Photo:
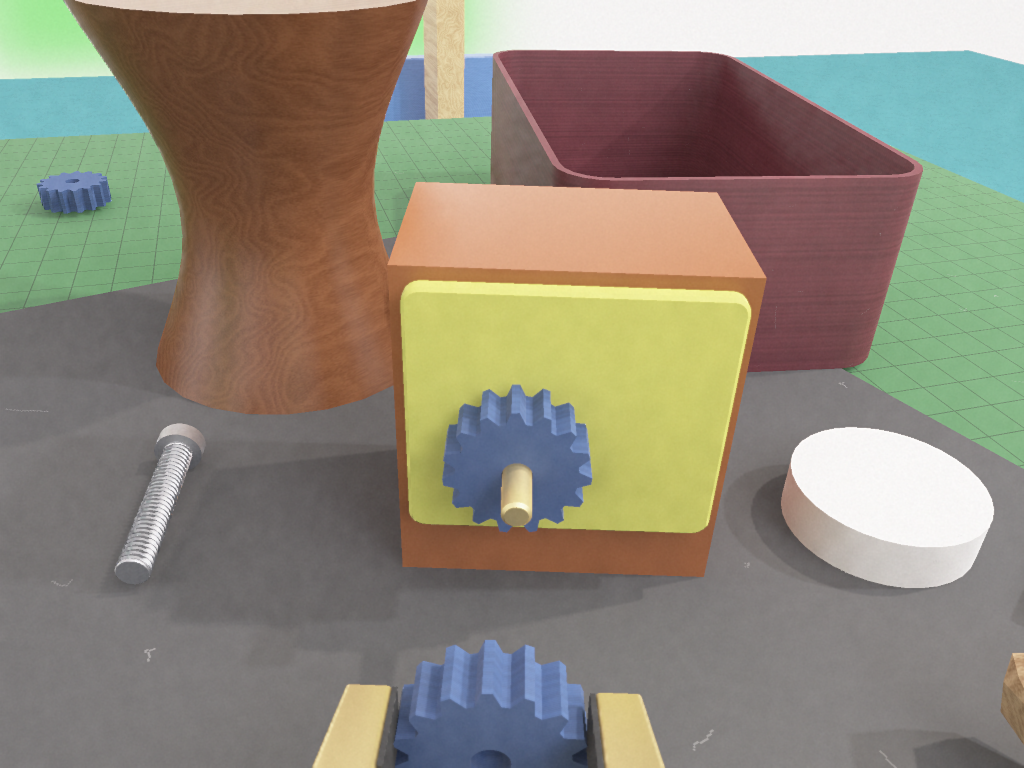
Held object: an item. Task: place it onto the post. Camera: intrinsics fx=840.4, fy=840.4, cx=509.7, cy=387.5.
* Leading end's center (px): (493, 708)
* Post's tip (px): (516, 516)
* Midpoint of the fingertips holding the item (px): (492, 734)
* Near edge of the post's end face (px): (516, 507)
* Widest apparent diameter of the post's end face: 25 px
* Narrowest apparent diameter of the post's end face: 19 px
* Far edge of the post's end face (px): (516, 526)
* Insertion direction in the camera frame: [0.02, -0.53, 0.85]
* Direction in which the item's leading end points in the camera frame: [0.02, -0.48, 0.88]
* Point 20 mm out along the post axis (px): (515, 594)
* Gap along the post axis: 33.1 mm
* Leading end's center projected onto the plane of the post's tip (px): (498, 565)

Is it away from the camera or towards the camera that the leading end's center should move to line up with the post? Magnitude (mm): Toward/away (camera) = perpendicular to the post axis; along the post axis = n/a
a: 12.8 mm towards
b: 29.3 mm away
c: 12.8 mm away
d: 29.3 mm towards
a

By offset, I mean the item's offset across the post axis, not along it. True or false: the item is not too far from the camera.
False

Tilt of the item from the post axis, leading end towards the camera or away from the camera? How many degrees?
Away, 4°
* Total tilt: 4°
